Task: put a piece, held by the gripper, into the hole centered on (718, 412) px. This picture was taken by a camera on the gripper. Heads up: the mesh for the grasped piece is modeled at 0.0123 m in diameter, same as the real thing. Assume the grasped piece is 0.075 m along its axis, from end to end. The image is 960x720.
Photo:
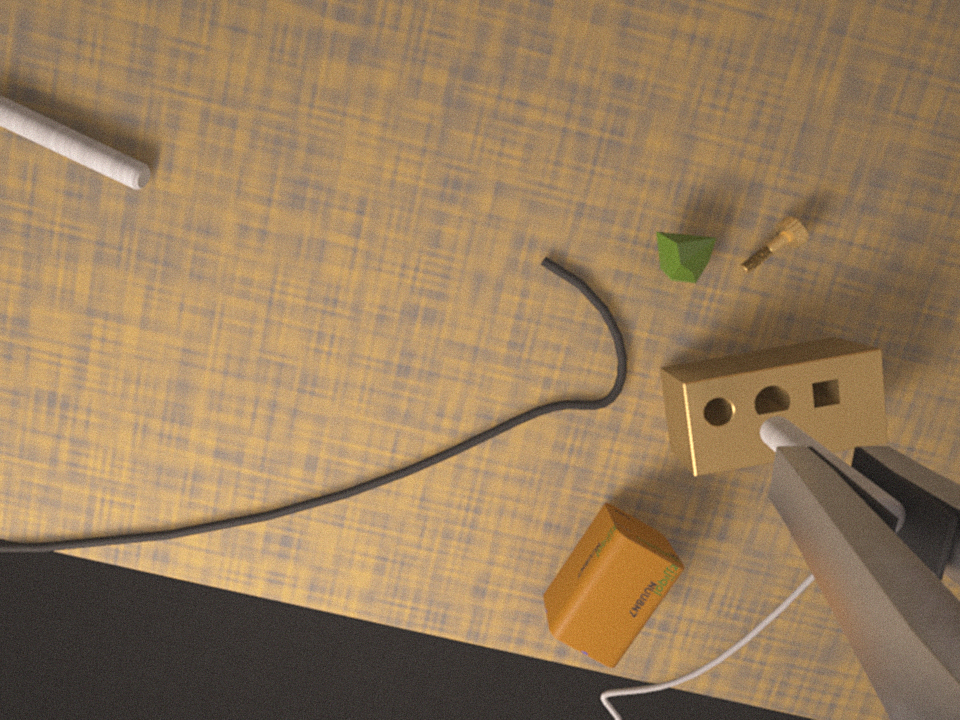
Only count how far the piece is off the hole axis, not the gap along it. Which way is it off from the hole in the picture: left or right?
Right
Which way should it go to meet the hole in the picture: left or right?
Left
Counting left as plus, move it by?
11 mm
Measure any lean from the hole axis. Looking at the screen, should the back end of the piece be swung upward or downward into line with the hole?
upward
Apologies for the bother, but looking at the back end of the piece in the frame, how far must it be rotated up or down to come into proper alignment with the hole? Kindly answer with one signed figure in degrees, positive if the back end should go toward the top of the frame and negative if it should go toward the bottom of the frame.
+2°
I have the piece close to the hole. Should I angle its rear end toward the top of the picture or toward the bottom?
Top
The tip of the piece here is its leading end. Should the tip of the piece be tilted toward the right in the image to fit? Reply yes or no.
no
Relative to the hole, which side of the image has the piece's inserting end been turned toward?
Right
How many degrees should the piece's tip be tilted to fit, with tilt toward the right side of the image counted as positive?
-4°
